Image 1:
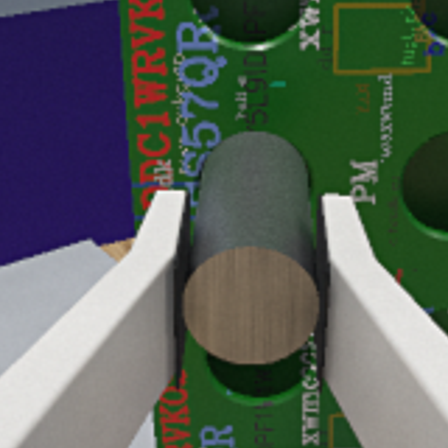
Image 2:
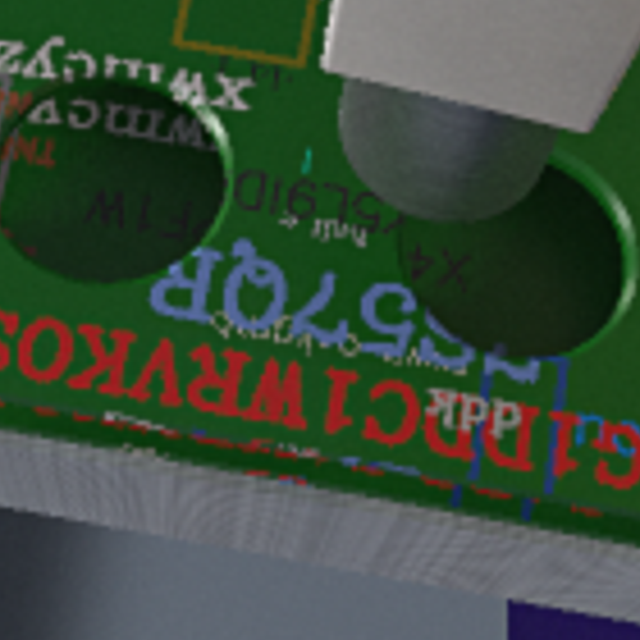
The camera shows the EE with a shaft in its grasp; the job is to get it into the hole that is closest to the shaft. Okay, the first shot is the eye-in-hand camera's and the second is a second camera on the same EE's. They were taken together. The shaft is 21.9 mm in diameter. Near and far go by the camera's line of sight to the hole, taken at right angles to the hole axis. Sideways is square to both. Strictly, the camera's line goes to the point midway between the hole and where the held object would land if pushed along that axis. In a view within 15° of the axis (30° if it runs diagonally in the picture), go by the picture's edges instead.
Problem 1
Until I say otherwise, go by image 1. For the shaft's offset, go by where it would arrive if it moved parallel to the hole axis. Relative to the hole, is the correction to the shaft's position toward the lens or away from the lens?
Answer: Away from the lens

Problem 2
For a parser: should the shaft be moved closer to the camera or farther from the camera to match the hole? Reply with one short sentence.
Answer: It should be moved farther from the camera.

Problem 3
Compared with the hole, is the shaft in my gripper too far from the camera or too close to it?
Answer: It's too close to the camera.
